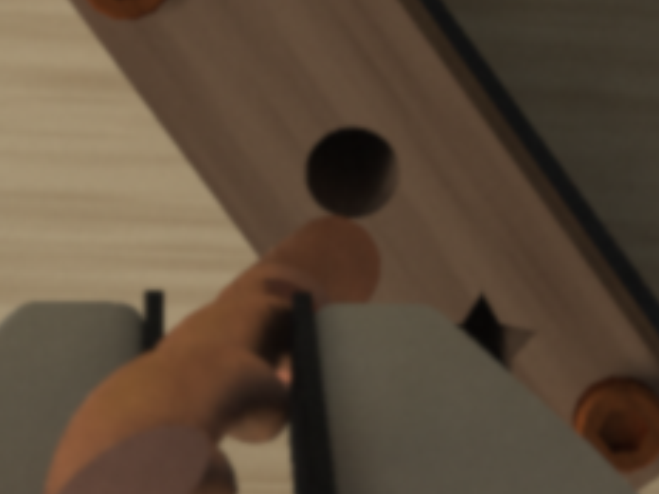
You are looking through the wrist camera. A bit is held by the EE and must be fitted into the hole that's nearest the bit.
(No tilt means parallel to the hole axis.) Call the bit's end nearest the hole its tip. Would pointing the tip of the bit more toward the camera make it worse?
No

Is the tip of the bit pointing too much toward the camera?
No

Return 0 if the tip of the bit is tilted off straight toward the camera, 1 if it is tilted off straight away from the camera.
1

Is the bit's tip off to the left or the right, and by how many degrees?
The right, 6°

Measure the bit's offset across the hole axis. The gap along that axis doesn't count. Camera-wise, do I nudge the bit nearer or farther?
farther

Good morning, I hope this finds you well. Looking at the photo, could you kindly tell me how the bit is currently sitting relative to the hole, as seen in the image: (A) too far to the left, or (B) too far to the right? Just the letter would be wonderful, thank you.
A

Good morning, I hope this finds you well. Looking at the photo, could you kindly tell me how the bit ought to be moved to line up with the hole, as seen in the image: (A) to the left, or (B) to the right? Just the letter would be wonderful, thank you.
B

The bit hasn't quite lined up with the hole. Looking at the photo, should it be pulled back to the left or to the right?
It should be pulled back to the right.
